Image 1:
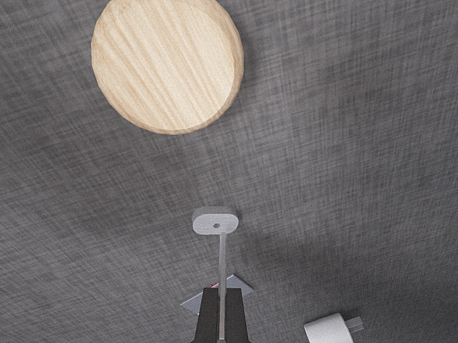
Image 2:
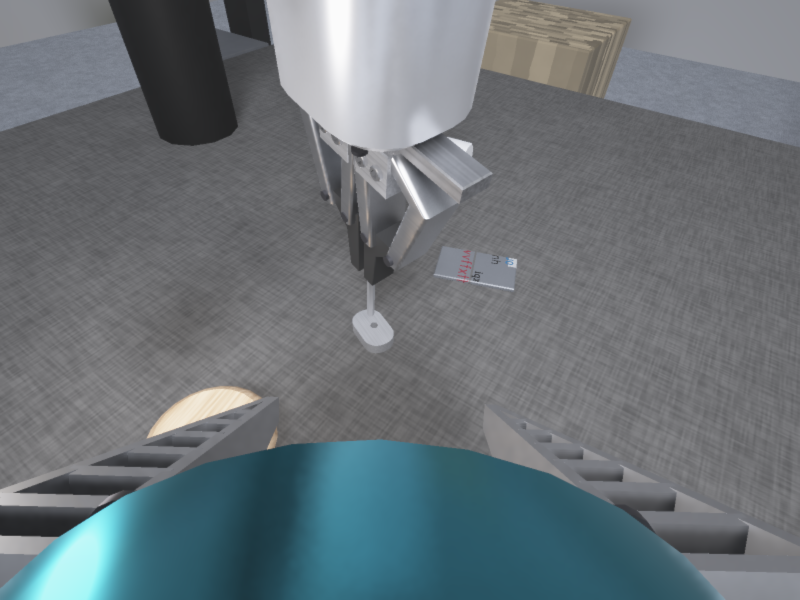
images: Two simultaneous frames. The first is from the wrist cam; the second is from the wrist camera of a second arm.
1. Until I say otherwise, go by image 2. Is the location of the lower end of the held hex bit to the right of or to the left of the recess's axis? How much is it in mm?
2 mm left

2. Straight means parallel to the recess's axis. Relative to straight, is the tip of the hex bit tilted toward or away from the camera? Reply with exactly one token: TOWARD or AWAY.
AWAY

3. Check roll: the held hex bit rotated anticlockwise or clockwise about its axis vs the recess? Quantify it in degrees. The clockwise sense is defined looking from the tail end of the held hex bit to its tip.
Hard to tell from this view: probably between 28° clockwise and 13° anticlockwise. I'd look again from closer, or from another side.

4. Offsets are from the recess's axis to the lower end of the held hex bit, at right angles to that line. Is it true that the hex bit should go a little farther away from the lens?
No

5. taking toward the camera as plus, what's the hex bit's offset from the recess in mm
-2 mm

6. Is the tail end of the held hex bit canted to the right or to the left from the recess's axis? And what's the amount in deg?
1° right

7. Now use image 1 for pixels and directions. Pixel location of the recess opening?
(216,225)

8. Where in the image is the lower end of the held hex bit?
(223,234)

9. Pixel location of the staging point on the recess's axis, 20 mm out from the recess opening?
(221,252)

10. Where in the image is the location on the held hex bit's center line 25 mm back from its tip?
(222,267)

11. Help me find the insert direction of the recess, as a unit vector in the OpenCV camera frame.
[-0.17, -0.59, 0.79]

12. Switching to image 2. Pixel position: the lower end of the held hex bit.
(370,313)

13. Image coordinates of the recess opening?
(374,325)

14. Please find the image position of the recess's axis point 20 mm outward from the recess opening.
(373,300)

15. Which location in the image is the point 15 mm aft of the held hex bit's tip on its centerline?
(370,299)

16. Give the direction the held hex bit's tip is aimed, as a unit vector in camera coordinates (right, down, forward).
[-0.06, 0.55, 0.84]

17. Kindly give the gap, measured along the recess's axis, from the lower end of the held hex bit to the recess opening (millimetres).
7

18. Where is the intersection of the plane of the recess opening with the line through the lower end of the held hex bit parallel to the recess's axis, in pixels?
(370,322)

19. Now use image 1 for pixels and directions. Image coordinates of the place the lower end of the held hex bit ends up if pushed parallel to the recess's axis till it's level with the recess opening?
(221,225)
